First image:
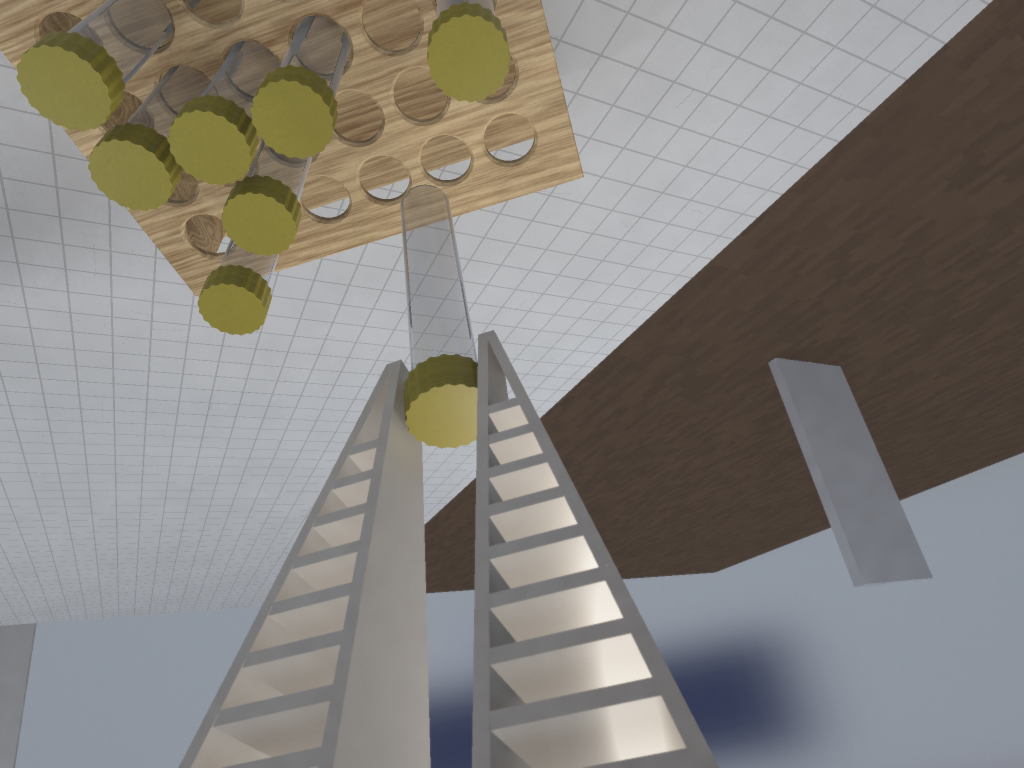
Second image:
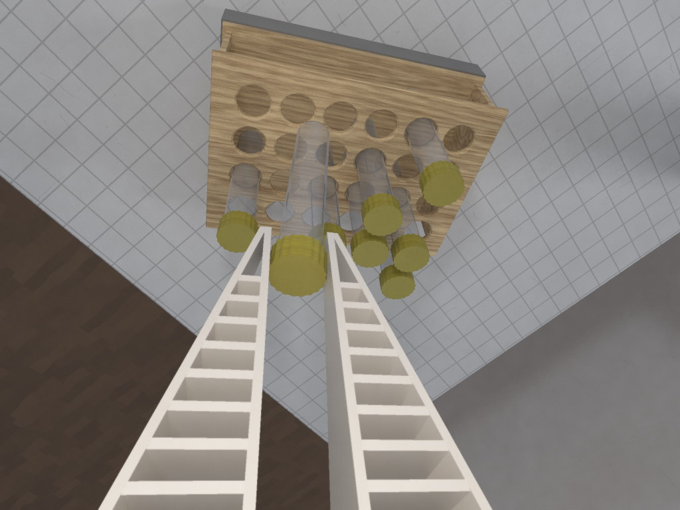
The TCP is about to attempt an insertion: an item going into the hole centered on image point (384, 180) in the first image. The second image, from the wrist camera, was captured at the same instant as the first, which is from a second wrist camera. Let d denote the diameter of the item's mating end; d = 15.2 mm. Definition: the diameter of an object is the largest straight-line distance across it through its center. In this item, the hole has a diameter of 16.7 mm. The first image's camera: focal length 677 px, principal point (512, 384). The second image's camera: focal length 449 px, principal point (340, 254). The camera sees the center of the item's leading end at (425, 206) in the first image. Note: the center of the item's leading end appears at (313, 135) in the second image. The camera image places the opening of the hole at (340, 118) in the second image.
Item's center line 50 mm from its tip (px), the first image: (436, 300)
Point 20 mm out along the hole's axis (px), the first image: (379, 211)
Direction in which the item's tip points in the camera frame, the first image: [-0.15, -0.67, 0.73]
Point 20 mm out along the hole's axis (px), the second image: (343, 138)
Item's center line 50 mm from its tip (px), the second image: (306, 197)
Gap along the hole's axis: 23.7 mm
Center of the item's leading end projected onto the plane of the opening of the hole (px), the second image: (312, 111)
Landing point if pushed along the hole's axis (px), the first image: (426, 170)

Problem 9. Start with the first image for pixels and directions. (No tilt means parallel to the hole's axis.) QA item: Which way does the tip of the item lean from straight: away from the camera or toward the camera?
The tip leans 2° away from the camera.

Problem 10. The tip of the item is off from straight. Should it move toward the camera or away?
toward

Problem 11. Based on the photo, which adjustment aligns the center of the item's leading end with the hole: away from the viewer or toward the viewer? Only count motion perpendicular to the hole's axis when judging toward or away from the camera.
Away

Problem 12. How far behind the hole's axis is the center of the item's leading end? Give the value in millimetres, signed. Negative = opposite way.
-5.9

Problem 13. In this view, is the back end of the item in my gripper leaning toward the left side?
No

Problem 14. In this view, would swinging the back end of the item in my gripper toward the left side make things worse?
No

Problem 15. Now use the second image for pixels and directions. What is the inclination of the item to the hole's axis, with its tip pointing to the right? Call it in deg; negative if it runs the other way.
5

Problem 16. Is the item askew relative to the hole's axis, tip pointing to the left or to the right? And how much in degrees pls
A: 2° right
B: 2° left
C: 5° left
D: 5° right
D
